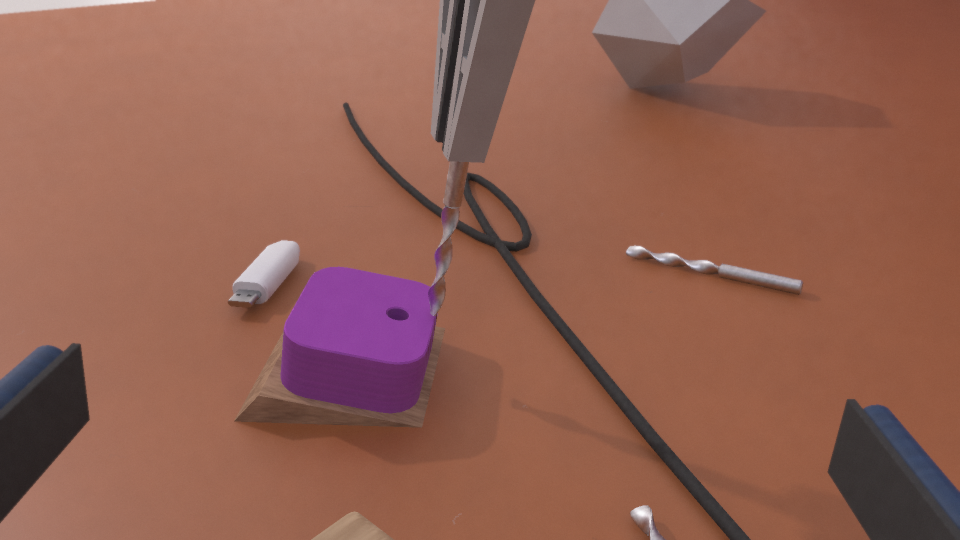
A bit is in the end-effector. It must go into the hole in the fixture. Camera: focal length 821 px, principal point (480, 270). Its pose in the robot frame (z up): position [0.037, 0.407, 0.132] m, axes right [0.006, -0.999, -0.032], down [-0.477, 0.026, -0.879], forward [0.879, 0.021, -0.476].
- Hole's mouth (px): (398, 313)
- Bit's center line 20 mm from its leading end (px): (445, 245)
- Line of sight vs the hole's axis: 57°
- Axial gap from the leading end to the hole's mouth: 2.8 mm
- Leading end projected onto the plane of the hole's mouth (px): (432, 319)

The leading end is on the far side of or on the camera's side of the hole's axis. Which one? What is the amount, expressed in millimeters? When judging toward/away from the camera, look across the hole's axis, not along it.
0.5 mm to the camera's side

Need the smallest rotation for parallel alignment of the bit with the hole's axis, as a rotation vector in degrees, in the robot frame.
[0, 0, 0]

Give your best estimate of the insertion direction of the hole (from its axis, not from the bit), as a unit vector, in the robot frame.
[0.02, 0.20, -0.98]

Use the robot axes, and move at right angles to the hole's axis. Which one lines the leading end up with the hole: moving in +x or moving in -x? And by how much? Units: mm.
0.6 mm +x

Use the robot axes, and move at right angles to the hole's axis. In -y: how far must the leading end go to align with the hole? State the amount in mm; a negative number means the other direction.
-9.1

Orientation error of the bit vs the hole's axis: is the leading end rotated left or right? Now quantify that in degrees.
0°
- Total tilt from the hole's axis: 0°
